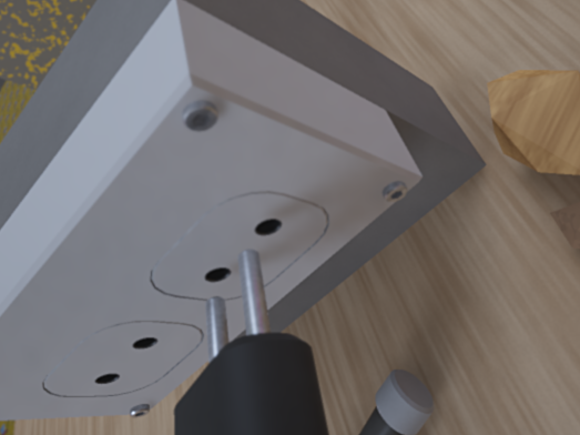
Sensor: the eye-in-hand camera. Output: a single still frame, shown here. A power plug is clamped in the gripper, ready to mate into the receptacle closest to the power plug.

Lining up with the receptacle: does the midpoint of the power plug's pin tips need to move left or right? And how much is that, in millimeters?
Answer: right, 3.5 mm

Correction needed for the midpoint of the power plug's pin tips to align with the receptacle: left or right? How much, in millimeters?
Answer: right, 3.5 mm

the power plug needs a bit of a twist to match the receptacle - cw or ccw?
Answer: cw

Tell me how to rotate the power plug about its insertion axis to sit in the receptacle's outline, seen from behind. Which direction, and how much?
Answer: Clockwise, 15 degrees
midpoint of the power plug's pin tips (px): (230, 278)
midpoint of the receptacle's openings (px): (242, 251)
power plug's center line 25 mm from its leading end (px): (243, 405)
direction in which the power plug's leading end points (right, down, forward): [-0.23, -0.68, 0.70]
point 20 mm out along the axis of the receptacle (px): (260, 339)
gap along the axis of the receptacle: 5.9 mm
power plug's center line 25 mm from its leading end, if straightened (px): (254, 402)
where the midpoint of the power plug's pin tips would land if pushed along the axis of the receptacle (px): (226, 254)
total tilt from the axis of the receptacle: 4°
